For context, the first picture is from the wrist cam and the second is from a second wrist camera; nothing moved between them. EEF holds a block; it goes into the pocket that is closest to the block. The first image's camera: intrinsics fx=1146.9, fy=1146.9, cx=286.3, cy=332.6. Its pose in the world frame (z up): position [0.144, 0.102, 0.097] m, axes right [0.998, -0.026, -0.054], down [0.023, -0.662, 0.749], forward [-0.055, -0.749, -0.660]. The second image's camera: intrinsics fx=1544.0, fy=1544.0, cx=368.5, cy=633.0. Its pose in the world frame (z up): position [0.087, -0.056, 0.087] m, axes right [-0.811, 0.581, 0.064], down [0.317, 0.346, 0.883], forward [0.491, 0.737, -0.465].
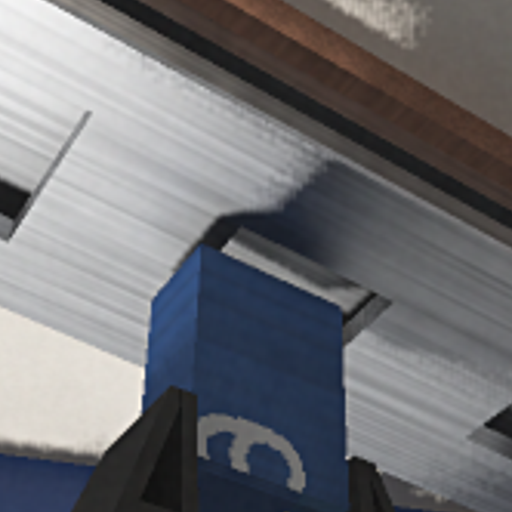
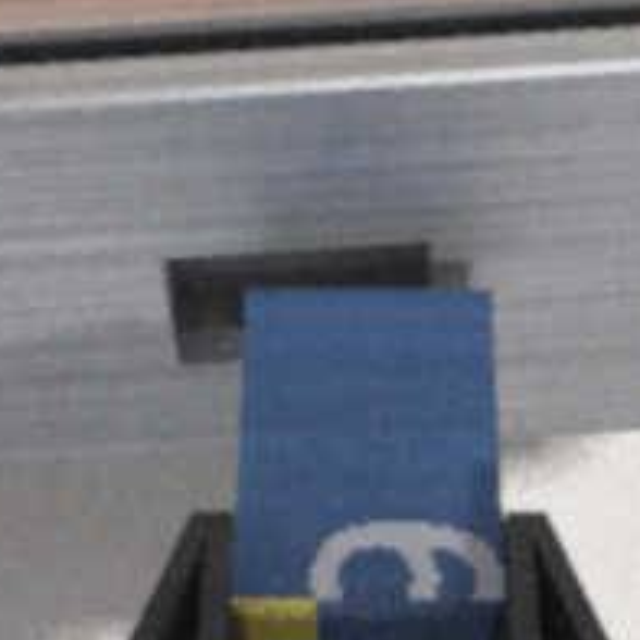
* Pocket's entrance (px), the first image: (288, 297)
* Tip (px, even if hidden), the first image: (247, 297)
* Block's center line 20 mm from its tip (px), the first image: (242, 463)
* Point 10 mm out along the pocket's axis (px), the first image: (283, 371)
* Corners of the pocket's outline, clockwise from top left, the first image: (241, 226), (394, 302), (330, 360), (184, 292)
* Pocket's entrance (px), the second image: (300, 306)
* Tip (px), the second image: (368, 327)
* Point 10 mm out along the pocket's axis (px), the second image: (306, 422)
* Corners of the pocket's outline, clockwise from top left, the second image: (158, 259), (431, 241), (429, 350), (180, 366)
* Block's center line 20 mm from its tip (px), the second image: (368, 574)
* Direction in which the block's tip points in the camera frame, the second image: [0.00, -0.89, 0.46]
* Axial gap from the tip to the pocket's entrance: 2.4 mm
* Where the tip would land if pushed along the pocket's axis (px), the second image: (366, 300)
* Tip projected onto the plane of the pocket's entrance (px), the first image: (249, 280)

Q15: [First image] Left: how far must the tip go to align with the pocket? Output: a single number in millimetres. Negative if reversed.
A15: -4.3

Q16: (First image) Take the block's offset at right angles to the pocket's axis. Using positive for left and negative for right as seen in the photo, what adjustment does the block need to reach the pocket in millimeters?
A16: -4.3 mm

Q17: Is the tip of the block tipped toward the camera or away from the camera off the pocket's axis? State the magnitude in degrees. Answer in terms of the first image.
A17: Toward, 2°

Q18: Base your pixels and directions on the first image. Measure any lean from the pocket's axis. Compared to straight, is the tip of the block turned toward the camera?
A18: Yes

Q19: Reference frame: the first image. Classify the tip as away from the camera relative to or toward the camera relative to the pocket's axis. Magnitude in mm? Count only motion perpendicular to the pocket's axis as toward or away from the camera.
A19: Toward, 2.1 mm

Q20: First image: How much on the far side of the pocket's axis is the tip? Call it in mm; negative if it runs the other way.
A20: -2.1

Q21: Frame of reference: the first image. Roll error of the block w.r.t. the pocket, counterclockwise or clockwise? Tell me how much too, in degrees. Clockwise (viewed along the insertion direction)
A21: Clockwise, 1°

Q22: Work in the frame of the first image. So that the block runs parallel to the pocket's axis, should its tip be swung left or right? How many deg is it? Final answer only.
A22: Right, 3°

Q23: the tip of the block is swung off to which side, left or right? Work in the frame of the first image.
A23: left

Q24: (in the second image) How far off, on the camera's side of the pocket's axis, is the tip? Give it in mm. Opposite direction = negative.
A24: 0.2
